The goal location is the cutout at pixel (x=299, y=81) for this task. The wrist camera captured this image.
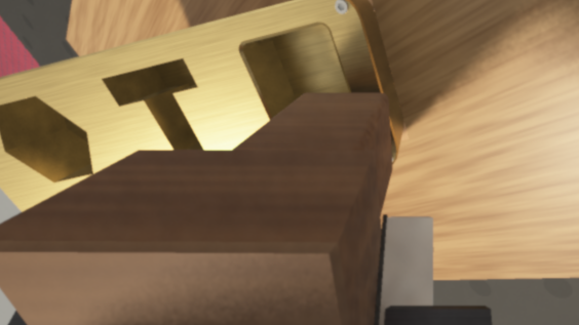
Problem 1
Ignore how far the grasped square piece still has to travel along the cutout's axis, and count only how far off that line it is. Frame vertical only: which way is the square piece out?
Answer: Toward the bottom
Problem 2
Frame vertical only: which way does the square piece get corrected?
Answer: Toward the top
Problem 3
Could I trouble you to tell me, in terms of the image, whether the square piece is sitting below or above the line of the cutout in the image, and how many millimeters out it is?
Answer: Below, 18.9 mm
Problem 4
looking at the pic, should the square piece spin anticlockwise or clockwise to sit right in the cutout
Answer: anticlockwise
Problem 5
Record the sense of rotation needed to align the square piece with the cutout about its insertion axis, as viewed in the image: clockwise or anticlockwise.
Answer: anticlockwise
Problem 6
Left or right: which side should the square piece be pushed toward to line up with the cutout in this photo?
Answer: left
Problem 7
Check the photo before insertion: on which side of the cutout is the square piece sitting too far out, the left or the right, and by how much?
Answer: The right, 18.0 mm
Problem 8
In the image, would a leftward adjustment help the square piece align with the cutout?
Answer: Yes
